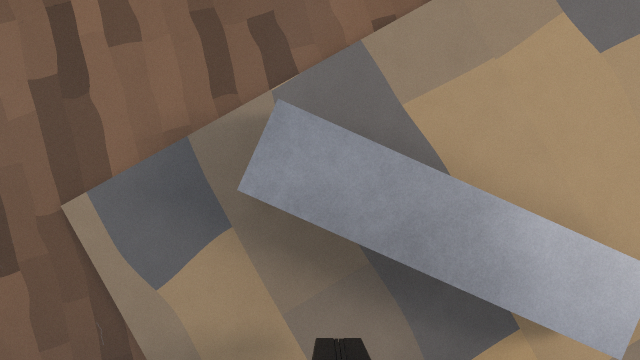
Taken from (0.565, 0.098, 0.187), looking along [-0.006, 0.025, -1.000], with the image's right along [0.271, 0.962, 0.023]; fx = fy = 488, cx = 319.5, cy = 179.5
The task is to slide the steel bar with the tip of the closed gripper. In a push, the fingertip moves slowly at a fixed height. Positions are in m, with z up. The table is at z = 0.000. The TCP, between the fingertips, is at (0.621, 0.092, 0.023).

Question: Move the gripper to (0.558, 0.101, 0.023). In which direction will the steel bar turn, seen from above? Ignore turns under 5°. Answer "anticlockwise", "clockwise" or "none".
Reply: clockwise

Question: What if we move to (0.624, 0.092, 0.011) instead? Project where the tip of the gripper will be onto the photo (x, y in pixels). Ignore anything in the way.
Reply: (338, 347)

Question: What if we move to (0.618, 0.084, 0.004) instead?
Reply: (312, 331)
